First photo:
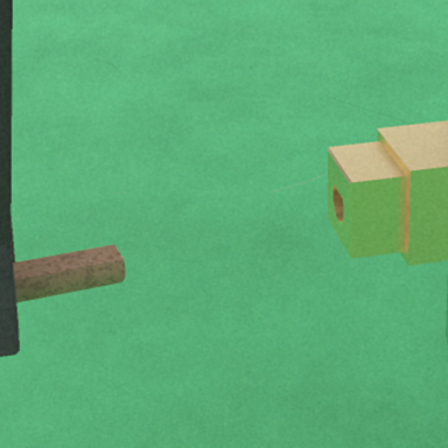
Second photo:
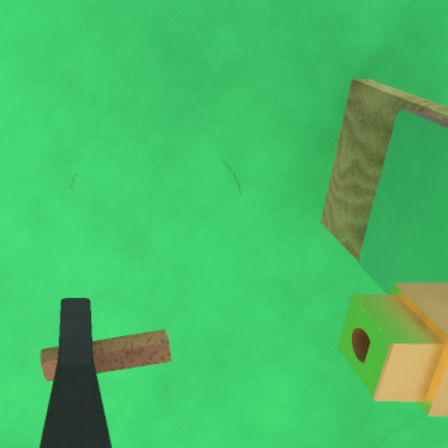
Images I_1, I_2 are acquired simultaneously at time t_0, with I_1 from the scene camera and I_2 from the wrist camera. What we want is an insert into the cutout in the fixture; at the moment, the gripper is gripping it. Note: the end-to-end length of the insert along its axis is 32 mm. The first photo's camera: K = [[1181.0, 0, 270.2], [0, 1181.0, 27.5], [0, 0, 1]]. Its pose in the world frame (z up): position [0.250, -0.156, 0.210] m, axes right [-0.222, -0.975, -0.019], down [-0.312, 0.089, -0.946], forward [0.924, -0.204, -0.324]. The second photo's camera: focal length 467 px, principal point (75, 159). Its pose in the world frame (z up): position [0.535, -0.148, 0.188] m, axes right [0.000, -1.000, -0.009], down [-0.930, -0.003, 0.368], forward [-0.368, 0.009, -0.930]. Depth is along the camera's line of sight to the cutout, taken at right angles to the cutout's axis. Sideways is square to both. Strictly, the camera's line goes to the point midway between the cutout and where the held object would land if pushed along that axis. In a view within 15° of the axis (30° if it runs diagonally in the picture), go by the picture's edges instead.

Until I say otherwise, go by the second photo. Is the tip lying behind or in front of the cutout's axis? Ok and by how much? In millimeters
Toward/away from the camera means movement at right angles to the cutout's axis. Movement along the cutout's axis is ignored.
Behind, 6.4 mm
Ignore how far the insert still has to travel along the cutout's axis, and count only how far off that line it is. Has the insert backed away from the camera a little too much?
Yes
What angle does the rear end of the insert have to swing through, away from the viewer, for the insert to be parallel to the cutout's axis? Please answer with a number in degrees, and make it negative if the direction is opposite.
-5
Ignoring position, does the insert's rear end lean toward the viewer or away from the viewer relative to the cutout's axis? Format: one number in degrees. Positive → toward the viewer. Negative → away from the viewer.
-5
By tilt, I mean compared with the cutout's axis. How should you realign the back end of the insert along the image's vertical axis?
Tilt it up
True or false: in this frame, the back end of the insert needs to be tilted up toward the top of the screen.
True
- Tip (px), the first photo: (120, 261)
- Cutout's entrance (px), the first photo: (338, 202)
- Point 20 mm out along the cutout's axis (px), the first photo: (239, 214)
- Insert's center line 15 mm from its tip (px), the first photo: (41, 276)
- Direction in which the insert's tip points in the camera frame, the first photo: [0.92, -0.11, 0.37]
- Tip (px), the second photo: (168, 345)
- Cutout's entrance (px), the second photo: (361, 345)
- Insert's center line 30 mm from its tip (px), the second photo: (50, 364)
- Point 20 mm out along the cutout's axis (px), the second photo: (276, 344)
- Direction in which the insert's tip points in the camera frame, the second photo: [0.98, -0.17, -0.04]
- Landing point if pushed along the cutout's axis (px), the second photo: (347, 346)
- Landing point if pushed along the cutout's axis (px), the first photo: (344, 232)
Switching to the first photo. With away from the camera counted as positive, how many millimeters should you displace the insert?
1.8 mm
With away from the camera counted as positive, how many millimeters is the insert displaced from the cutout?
-1.8 mm
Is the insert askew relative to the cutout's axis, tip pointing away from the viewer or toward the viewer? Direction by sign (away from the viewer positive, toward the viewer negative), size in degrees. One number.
10
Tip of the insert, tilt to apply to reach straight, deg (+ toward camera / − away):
10°
